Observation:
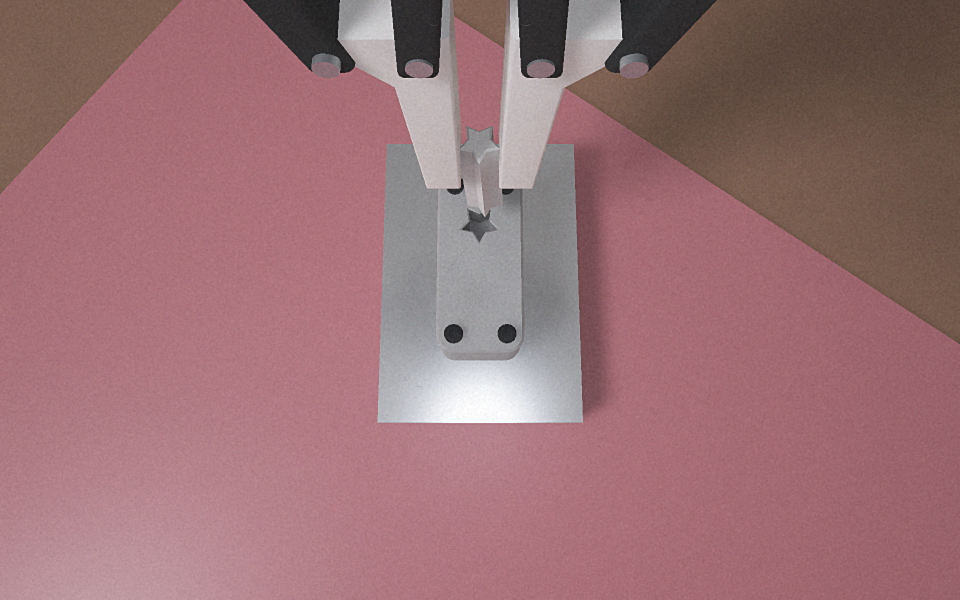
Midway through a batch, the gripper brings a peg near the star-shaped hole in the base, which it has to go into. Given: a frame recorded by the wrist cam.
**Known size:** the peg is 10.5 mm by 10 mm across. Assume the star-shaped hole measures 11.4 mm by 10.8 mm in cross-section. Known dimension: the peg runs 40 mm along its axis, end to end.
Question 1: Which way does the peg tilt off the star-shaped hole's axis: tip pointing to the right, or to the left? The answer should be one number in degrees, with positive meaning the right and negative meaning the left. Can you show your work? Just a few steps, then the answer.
Tip at (485, 200)
30 mm back along its center line: (480, 158)
If it were straight, that would be at (486, 158)
The difference has a component of 5.1 px to the left
At about 3.94 px/mm, that's 5.1 / 3.94 = 1.3 mm
Its tail end leans asin(1.3 / 30) = 2° that way, so its tip points to the right
=> +2

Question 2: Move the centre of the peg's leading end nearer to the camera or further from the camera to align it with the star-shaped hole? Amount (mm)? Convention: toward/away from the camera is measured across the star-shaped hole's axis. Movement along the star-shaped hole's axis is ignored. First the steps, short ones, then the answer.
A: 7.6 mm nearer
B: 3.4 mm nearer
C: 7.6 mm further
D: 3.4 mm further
Tip at (485, 200), star-shaped hole at (479, 223)
Gap along the axis ≈ 11.2 mm
Pushed straight in, it lands at (484, 213)
Its miss has a component of 10.1 px further from the camera
Scale that way ≈ 2.99 px/mm
Offset = 10.1 / 2.99 = 3.4 mm
=> B

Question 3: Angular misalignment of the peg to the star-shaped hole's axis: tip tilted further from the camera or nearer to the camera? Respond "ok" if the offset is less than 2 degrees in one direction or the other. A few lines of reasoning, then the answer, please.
If it were straight, the peg would be seen about 21° from end-on
It's seen about 21° from end-on
Its tail end leans 21 - 21 = 0°
=> ok

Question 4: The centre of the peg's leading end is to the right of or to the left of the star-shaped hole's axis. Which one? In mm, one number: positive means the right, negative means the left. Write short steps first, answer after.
Tip at (485, 200), star-shaped hole at (479, 223)
Gap along the axis ≈ 11.2 mm
Pushed straight in, it lands at (484, 213)
Its miss has a component of 5.2 px to the right
Scale that way ≈ 3.14 px/mm
Offset = 5.2 / 3.14 = 1.7 mm
=> +1.7

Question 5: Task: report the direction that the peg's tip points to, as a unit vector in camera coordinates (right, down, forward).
[0.04, 0.20, 0.98]

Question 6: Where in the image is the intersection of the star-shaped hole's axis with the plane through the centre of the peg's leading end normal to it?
(479, 211)

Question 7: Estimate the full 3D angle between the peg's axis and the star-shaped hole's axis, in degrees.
2 degrees
